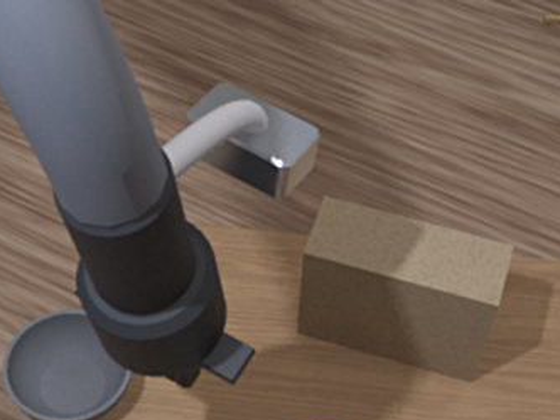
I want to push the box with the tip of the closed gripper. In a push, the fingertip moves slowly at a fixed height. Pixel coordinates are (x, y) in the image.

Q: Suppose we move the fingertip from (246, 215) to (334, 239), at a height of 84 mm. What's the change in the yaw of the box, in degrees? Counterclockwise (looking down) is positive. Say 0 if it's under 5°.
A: 0

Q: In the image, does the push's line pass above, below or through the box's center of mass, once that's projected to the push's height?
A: Through it

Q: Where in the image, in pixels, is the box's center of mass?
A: (399, 291)

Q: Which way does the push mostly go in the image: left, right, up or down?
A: right
